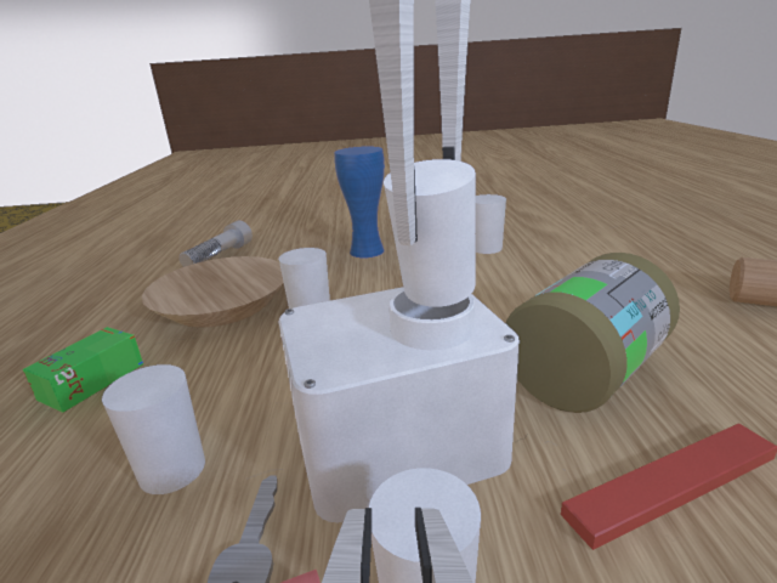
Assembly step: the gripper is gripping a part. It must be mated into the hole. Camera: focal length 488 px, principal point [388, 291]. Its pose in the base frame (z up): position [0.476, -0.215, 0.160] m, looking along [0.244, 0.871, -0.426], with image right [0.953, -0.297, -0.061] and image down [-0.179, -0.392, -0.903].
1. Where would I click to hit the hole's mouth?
[431, 301]
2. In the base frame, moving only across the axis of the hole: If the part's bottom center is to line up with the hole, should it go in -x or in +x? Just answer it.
-x
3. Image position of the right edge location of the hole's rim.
[469, 300]
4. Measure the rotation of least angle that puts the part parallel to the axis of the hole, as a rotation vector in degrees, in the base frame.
[-7, 7, 0]
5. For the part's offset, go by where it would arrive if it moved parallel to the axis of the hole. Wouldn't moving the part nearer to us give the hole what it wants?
Yes
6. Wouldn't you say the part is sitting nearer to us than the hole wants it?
No
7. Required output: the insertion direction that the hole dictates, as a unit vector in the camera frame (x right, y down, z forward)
[0.06, 0.90, 0.43]
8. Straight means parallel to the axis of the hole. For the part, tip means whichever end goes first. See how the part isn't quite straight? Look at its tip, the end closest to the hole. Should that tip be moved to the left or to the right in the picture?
Left
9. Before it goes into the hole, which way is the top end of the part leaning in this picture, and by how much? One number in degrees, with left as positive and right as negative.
4°
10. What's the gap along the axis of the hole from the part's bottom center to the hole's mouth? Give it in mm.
4.5 mm
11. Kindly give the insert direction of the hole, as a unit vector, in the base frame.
[0.00, 0.00, -1.00]
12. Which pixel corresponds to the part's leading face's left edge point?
[404, 288]
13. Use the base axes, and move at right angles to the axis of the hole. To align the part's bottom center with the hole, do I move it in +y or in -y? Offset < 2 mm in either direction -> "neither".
-y
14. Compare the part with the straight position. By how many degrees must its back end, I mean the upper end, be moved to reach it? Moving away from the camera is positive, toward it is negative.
+9°
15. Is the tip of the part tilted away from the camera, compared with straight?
Yes
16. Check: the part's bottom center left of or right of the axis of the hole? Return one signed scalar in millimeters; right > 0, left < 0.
+3.3
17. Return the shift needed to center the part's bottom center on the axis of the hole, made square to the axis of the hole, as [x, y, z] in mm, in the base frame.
[-4.9, -3.4, 0.0]
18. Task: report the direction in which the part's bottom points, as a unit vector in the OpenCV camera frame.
[0.14, 0.82, 0.56]
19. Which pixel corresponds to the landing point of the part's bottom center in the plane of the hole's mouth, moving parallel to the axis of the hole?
[439, 295]
